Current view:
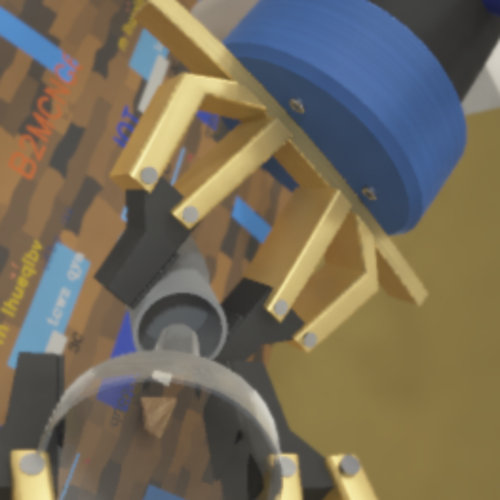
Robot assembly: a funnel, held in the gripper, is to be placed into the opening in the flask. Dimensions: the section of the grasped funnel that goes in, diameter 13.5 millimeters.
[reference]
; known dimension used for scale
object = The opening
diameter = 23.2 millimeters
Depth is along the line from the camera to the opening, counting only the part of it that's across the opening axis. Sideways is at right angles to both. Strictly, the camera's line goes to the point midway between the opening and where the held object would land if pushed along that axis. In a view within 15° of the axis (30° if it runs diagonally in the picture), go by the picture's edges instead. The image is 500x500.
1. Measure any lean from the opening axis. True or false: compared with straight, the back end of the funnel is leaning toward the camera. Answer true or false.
true

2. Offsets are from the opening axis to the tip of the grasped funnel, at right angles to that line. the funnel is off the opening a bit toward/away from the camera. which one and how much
away, 1.6 mm

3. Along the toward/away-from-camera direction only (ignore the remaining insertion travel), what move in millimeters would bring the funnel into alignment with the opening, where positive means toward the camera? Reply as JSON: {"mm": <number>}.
{"mm": 1.6}

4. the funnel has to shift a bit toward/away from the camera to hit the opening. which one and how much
toward, 1.6 mm

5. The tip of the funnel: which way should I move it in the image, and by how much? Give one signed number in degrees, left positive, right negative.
10°

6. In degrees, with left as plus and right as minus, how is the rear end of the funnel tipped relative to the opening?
+10°

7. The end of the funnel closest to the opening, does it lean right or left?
It leans right.

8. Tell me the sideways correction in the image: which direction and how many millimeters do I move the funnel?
Right, 1.4 mm

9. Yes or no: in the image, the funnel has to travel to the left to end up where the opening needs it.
No

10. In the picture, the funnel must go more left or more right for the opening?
More right
